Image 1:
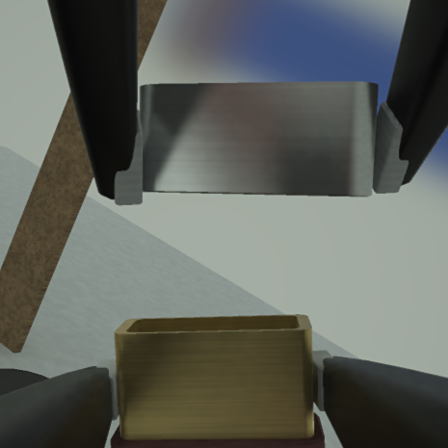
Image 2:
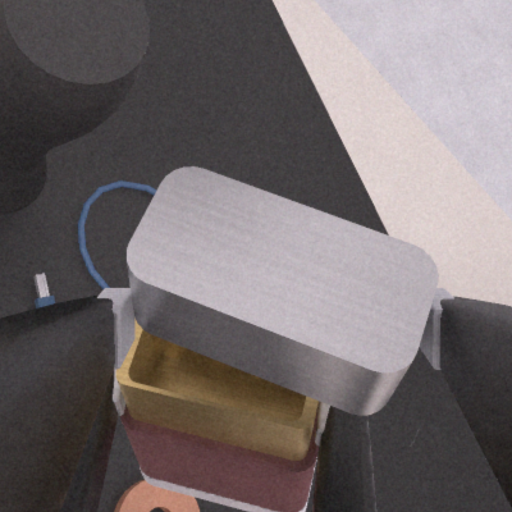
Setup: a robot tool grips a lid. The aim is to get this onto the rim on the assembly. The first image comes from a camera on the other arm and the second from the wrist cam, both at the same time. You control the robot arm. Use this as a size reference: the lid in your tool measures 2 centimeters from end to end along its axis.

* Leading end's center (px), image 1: (255, 194)
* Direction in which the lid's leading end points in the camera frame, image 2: [-0.05, 0.52, 0.85]
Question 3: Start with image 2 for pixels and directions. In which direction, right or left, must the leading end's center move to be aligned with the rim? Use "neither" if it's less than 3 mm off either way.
Left
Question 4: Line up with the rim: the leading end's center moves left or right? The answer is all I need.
Left
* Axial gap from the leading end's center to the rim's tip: 25.8 mm
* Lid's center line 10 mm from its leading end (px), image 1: (257, 142)
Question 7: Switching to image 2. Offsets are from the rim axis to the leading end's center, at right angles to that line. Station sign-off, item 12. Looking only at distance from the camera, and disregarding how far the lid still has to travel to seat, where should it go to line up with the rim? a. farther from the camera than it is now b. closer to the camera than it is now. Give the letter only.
a
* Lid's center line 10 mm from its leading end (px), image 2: (277, 291)
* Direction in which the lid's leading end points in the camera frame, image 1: [-0.02, 0.99, 0.15]
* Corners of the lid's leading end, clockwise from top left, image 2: (175, 219), (416, 309), (380, 426), (123, 324)
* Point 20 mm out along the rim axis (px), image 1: (209, 225)
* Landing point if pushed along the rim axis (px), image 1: (259, 321)
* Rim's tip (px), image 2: (221, 367)
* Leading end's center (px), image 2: (272, 316)
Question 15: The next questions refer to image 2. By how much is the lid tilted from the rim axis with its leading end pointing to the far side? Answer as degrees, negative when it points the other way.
1
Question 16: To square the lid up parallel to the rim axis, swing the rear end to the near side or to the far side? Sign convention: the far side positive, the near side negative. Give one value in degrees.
1
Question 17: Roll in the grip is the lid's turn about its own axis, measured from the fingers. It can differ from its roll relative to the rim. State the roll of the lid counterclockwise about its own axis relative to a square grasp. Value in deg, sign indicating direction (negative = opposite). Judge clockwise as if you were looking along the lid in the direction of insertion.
-21
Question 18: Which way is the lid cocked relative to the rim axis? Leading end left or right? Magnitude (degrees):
4° left
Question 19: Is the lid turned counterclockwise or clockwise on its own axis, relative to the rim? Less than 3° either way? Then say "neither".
Clockwise
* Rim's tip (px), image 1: (213, 323)
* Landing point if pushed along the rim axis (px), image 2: (269, 372)
